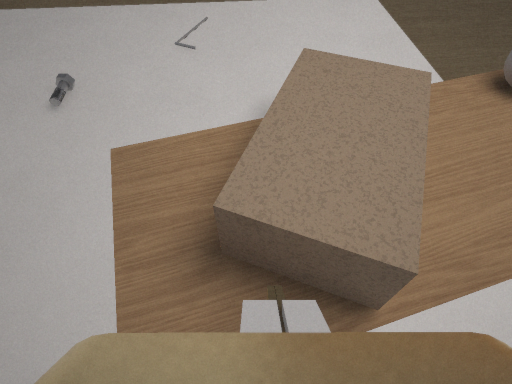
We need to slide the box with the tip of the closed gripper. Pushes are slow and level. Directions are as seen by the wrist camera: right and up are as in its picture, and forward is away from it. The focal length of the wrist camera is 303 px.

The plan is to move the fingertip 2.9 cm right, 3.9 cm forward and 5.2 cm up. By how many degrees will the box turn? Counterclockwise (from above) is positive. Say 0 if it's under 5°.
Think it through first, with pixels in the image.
The push goes from [274, 294] to [315, 193].
In the image, it goes mostly up.
The center of mass is at [334, 156]. Projected to the push's height, it's at [337, 146].
The push's line passes through the center of mass.
Pushing up, through the center of mass, slides it with almost no turn.
Answer: 0

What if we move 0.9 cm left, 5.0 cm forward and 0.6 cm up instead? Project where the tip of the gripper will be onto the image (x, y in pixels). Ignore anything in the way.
[256, 260]

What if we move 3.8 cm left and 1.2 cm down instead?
[200, 318]

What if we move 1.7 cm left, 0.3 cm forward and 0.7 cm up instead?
[241, 278]

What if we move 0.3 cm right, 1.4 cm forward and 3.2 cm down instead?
[279, 343]

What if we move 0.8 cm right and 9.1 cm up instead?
[290, 116]

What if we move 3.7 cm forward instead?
[270, 274]

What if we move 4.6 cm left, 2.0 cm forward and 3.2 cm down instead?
[193, 339]
